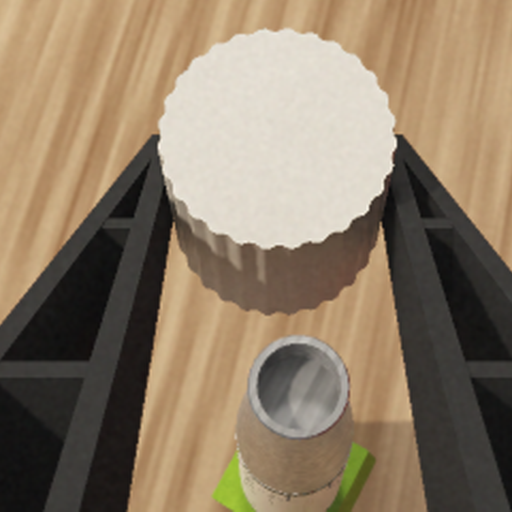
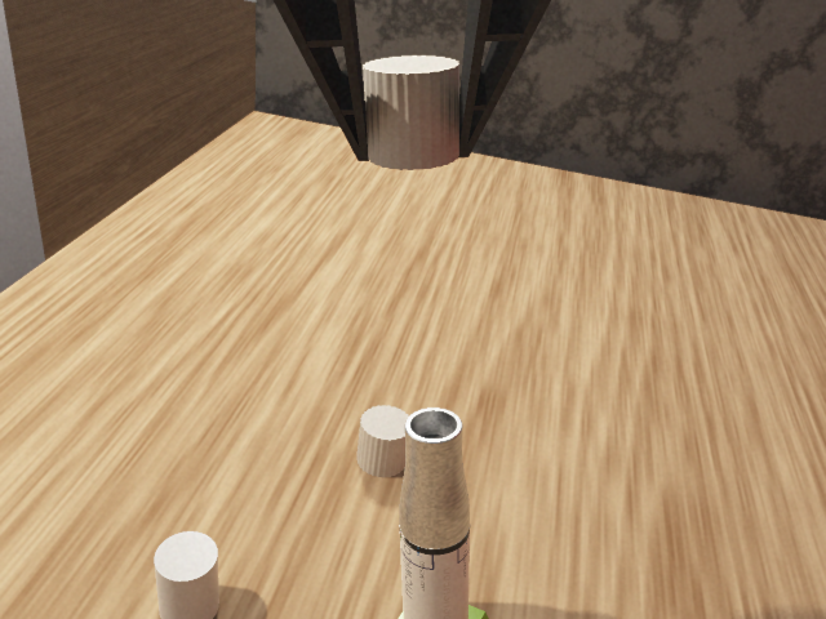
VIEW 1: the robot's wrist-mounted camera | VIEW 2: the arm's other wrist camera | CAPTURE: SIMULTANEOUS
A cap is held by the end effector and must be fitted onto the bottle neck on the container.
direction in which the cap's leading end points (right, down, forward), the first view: [0.00, 0.50, 0.87]
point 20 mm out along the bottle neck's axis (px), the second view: (432, 367)
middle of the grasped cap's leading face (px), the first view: (277, 213)
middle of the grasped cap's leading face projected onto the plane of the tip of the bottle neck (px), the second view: (419, 424)
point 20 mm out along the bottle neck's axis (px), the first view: (301, 355)
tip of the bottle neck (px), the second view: (433, 424)
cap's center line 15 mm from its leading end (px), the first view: (277, 161)
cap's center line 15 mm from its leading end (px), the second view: (411, 93)
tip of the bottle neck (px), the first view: (298, 385)
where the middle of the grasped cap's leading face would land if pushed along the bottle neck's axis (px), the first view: (274, 385)
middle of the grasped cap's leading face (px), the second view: (413, 156)

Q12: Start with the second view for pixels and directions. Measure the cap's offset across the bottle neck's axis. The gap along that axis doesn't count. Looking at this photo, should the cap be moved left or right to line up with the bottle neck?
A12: It should be moved right.

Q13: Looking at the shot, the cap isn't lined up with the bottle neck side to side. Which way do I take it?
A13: Right
